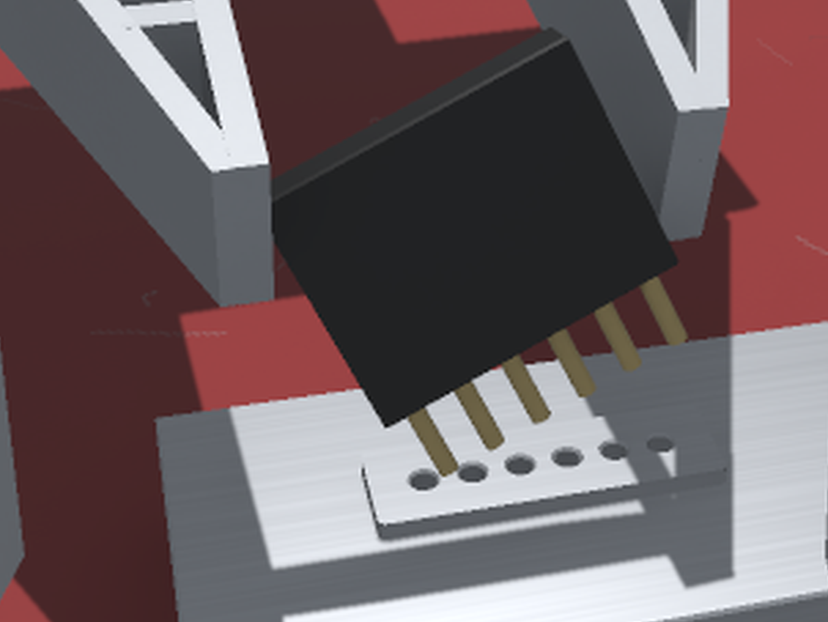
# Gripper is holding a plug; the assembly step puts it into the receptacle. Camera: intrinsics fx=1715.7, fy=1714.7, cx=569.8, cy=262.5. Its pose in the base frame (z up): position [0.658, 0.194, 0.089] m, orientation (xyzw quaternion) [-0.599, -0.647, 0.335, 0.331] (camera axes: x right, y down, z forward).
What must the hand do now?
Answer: Swing the plug's top 27° to the right and 9° toward the viewer, pivoting on its bottom. Roll it 3° clockwise, as seen from its top. Move the plug 0.19 cm to the left and 0.68 cm away from the viewer. Then guide it straight in.
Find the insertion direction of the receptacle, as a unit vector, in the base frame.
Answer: [0.00, 0.00, -1.00]
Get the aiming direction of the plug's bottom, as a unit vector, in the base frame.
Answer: [0.12, 0.46, -0.88]
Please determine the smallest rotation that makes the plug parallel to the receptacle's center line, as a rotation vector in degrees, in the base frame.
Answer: [-28, 7, 0]
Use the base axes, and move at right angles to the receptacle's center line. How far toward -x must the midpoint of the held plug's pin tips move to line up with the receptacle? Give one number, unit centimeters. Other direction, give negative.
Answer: 0.67
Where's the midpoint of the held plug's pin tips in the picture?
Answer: [564, 404]
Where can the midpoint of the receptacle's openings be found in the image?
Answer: [544, 460]
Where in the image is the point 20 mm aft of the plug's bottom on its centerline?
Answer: [471, 232]
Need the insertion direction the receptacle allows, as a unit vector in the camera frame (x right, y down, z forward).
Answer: [-0.03, 0.83, 0.56]
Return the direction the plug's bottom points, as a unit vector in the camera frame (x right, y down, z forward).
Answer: [0.43, 0.82, 0.37]
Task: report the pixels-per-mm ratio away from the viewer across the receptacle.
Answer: 6.3
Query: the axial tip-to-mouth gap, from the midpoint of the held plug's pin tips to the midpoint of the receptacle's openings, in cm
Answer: 1.29 cm
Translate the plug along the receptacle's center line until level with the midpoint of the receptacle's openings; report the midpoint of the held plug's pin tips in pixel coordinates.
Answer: [561, 505]
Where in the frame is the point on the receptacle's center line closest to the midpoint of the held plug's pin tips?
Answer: [546, 361]
